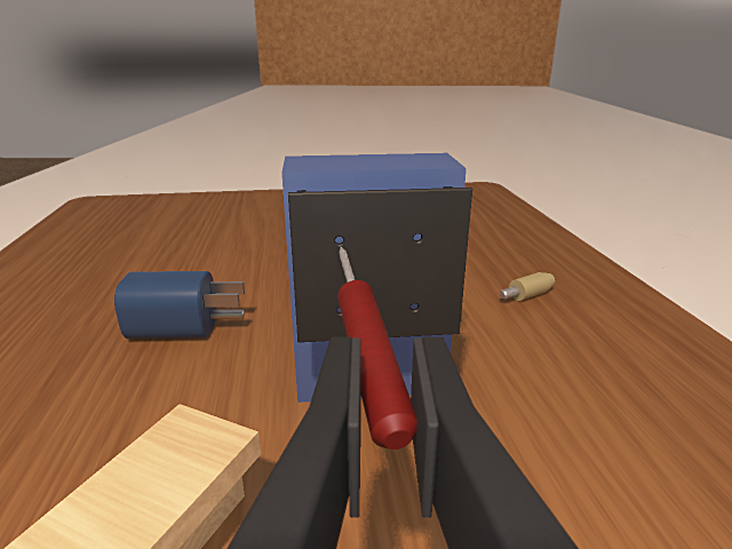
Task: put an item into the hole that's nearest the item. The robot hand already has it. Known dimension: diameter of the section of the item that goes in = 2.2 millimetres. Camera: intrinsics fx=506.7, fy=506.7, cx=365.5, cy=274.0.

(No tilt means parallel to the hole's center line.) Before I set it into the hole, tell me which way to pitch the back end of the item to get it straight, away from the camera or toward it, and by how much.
Toward the camera by 7°
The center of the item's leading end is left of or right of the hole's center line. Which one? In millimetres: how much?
Right, 0.2 mm
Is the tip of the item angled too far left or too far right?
Too far left
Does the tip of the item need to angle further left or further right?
Further right
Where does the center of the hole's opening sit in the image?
(339, 241)
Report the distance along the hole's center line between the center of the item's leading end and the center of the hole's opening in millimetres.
6.3 mm
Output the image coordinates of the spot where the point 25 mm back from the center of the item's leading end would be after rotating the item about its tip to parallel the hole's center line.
(346, 284)
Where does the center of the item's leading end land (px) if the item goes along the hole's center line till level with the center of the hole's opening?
(339, 239)
